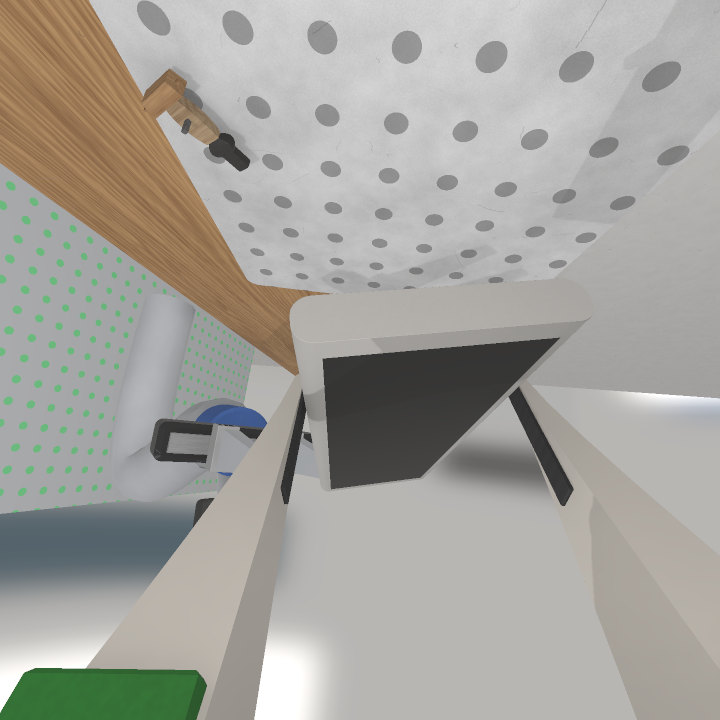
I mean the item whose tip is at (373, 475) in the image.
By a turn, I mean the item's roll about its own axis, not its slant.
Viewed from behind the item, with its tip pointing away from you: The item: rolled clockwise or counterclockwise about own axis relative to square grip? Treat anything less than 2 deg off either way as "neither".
counterclockwise
